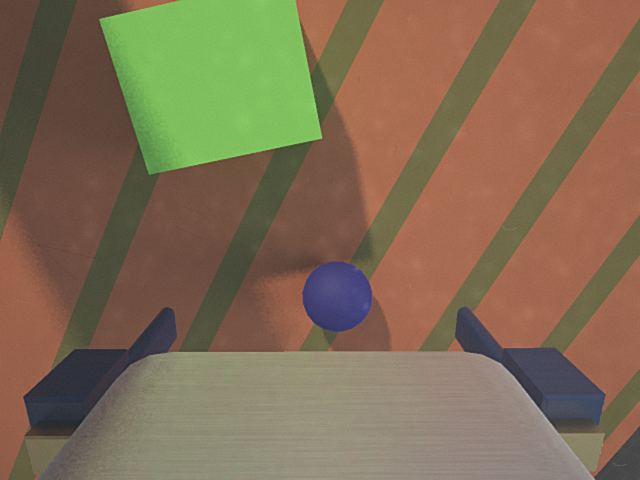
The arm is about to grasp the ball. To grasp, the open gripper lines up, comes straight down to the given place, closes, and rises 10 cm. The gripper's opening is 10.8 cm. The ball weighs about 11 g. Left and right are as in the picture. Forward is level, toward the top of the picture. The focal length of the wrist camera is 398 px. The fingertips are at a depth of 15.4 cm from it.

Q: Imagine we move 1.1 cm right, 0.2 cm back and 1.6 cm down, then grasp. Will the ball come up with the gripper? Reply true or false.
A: false

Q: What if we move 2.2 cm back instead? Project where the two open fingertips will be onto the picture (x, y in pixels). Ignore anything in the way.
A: (181, 373) and (450, 372)

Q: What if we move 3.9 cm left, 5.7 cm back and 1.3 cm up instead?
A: (78, 471) and (353, 470)

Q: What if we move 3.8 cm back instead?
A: (185, 408) and (447, 407)

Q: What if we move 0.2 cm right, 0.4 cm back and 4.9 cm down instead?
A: (213, 285) and (425, 285)

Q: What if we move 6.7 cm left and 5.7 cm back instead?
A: (30, 447) and (285, 446)

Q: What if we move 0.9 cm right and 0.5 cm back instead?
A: (199, 335) and (476, 334)
